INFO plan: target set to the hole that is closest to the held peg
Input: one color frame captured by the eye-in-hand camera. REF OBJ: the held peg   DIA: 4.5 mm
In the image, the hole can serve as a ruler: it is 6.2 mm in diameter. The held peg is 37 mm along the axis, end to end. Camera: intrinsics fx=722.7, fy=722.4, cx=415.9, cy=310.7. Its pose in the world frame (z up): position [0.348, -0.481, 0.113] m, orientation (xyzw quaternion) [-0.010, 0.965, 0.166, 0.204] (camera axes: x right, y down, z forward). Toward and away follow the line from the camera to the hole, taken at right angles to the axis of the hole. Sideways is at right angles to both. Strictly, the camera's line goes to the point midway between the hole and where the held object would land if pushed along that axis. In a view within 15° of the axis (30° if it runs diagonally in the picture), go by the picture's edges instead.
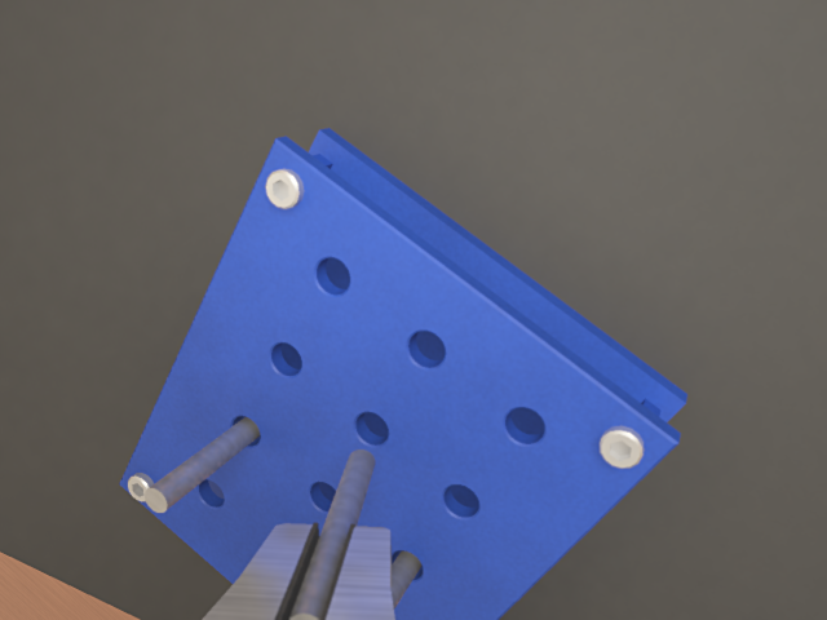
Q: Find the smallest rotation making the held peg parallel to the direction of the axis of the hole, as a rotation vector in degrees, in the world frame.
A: [1, 17, 0]

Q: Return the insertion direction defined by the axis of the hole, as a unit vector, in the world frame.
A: [0.00, 0.00, -1.00]

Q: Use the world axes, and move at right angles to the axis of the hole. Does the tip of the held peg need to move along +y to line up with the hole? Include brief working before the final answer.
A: Move right ≈ -2.5 mm, along [-0.75, 0.66, 0.00]
Move to the far side ≈ -2.3 mm, along [0.66, 0.75, 0.00]
y: -2.5 × 0.66 + -2.3 × 0.75 = -3.4 mm
Answer: no

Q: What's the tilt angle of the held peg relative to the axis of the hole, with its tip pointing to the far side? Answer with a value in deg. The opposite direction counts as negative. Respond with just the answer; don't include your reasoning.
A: +11

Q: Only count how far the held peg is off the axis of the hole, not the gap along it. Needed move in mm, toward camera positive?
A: 2.3 mm

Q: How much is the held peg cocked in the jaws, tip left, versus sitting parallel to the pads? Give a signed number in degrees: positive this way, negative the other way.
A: 0

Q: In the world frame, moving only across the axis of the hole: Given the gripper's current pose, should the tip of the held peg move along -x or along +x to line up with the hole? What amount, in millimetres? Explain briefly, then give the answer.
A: Move right ≈ -2.5 mm, along [-0.75, 0.66, 0.00]
Move to the far side ≈ -2.3 mm, along [0.66, 0.75, 0.00]
x: -2.5 × -0.75 + -2.3 × 0.66 = 0.4 mm
Answer: 0.4 mm +x

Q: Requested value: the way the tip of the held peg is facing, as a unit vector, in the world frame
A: [0.30, -0.01, -0.95]

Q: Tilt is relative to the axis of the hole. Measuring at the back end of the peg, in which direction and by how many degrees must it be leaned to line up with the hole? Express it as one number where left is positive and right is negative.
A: +13°

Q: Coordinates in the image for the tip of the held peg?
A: [361, 461]

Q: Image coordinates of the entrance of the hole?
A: [371, 429]

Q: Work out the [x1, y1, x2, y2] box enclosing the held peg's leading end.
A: [348, 449, 375, 473]

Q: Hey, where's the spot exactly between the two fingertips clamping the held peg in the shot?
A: [335, 535]

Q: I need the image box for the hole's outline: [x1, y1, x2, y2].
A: [355, 413, 387, 446]

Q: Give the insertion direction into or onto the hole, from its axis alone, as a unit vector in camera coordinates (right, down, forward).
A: [0.40, -0.32, 0.86]

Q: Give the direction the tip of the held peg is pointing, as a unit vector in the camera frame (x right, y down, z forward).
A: [0.11, -0.34, 0.94]

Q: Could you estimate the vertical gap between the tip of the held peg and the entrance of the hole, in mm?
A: 4.6

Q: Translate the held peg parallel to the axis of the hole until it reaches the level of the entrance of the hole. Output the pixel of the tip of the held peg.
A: [374, 447]

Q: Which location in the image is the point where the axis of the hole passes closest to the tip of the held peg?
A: [358, 442]

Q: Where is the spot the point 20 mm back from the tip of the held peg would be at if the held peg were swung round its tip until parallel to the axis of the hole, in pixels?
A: [296, 531]

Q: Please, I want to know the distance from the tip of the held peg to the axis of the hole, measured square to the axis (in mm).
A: 3.4
